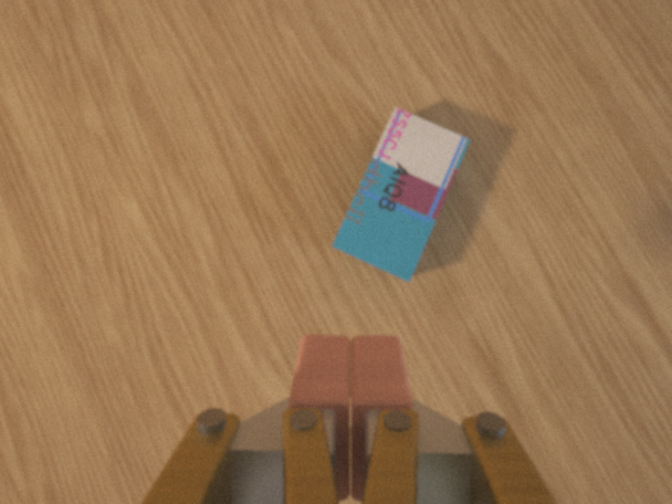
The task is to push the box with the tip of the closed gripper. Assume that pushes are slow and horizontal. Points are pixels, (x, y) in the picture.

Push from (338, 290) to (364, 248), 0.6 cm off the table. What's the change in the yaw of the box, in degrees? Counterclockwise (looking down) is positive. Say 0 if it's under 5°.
0

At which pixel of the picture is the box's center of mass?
(399, 195)
